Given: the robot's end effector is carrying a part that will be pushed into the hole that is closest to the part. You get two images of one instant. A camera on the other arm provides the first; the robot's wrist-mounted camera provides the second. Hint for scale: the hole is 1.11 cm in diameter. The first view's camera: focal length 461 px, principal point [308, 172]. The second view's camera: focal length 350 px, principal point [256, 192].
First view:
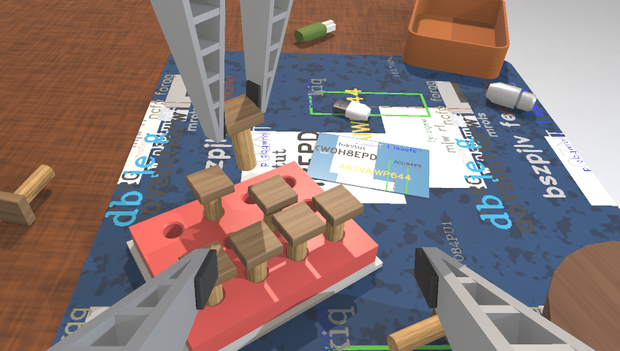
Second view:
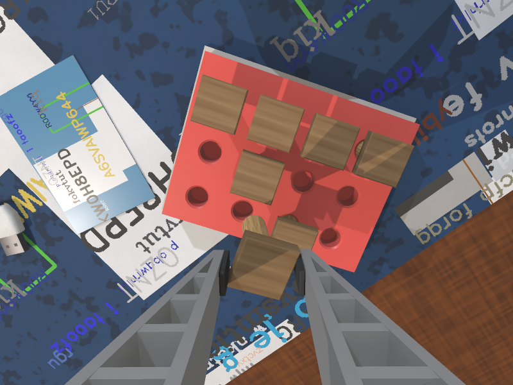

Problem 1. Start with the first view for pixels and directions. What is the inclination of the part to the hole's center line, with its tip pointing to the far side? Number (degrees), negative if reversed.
3
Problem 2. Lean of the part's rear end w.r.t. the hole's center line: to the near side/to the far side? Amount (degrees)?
3° to the near side
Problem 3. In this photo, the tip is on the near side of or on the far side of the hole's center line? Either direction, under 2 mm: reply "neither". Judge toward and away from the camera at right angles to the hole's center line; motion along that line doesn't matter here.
near side
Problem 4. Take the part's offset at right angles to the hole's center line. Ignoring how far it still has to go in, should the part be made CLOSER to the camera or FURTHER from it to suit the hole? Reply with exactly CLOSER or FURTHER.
FURTHER
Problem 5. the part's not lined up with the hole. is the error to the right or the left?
to the left
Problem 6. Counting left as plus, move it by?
-1.6 mm
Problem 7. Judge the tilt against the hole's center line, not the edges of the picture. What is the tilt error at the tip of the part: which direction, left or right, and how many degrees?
Right, 6°
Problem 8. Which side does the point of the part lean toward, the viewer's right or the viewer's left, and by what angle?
The viewer's right, 6°
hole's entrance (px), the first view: [251, 196]
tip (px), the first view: [247, 164]
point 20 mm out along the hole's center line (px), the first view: [250, 172]
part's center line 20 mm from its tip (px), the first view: [241, 136]
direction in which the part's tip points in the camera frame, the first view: [0.05, 0.71, 0.70]
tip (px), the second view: [253, 226]
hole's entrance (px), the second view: [242, 211]
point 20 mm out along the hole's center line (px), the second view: [240, 224]
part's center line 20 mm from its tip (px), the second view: [258, 246]
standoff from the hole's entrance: 32.4 mm
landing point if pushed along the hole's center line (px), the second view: [254, 204]
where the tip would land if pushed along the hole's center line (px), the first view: [249, 205]
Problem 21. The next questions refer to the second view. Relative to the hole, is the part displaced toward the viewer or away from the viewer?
Toward the viewer
